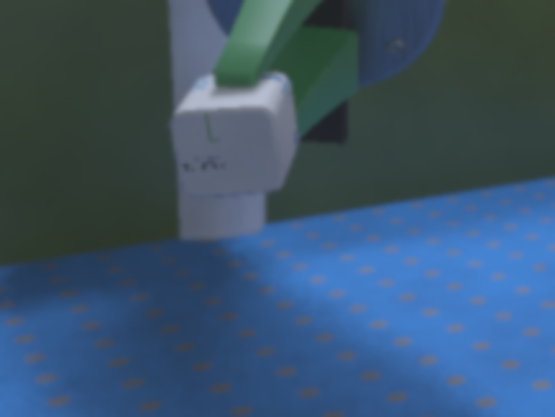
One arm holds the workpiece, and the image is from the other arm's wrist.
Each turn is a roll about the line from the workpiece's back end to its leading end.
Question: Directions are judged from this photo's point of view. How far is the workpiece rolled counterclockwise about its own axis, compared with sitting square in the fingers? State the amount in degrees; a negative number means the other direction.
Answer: 6
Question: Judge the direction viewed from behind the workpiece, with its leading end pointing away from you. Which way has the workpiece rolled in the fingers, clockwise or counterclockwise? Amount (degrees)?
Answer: Clockwise, 6°
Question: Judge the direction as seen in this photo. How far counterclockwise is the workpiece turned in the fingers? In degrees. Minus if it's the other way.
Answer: 6
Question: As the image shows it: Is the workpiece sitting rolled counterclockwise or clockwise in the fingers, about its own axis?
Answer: Counterclockwise
